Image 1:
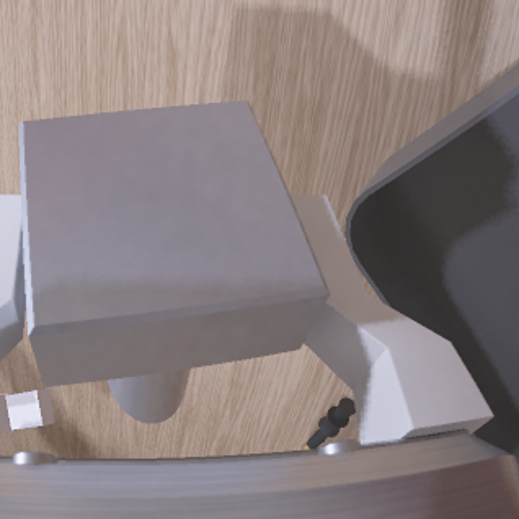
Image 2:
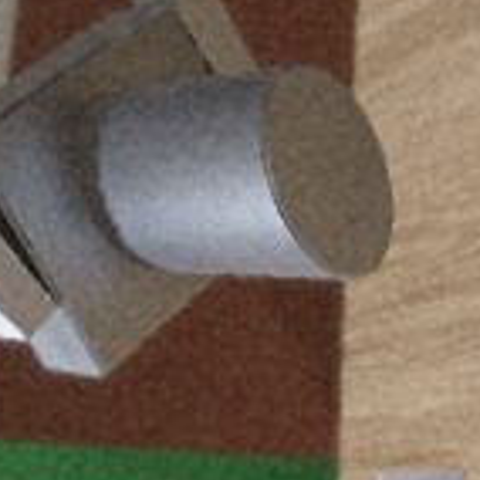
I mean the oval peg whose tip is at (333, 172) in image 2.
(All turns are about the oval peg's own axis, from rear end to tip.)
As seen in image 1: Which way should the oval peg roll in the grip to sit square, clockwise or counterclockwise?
clockwise
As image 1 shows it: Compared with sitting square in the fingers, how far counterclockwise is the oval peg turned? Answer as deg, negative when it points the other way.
7.5
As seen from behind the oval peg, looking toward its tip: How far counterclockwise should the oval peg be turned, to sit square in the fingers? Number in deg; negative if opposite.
-7.5
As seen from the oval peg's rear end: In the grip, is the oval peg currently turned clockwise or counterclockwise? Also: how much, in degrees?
7.5° counterclockwise
